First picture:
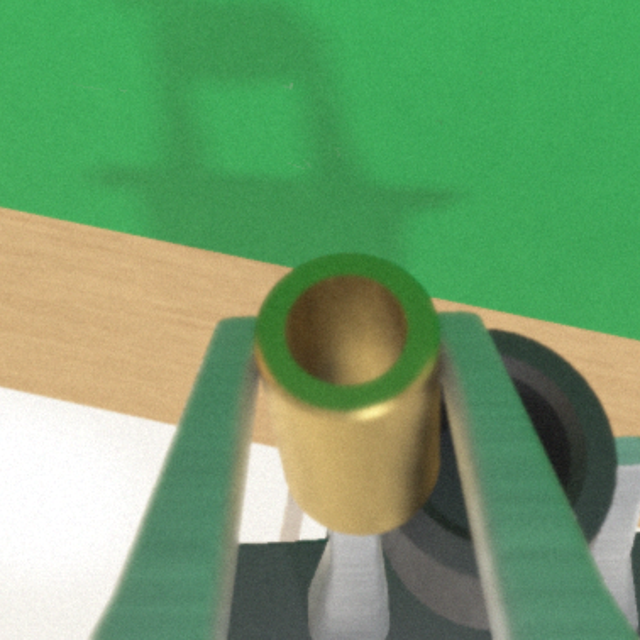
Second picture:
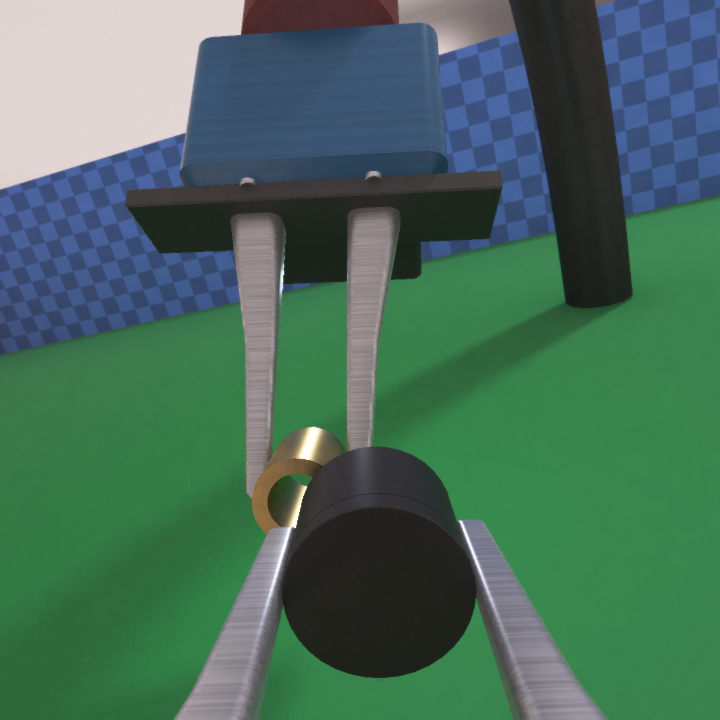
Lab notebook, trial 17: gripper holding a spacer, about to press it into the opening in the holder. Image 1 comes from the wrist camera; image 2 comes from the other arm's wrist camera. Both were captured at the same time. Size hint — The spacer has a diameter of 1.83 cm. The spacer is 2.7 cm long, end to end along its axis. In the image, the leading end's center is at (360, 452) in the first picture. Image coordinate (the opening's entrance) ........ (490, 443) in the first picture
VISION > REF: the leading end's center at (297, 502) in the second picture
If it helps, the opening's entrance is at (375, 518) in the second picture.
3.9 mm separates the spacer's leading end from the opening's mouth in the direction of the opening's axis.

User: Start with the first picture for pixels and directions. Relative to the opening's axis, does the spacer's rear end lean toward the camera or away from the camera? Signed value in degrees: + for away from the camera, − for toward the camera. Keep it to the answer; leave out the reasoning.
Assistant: 6
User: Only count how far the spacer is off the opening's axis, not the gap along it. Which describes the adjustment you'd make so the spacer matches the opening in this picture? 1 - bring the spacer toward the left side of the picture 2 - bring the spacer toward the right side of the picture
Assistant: 2
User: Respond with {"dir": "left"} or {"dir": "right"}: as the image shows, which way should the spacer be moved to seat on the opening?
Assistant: {"dir": "right"}
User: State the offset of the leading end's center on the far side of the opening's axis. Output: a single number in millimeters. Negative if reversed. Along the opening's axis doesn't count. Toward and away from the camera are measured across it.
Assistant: -3.1
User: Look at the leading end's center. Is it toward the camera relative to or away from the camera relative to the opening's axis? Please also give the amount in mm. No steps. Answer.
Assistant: 3.1 mm toward
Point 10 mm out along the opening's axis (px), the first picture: (494, 410)
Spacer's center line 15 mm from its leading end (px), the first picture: (352, 387)
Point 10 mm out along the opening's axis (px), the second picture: (374, 495)
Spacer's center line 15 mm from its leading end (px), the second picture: (306, 478)
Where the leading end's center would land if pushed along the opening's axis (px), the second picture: (295, 512)
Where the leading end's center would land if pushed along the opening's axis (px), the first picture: (361, 464)
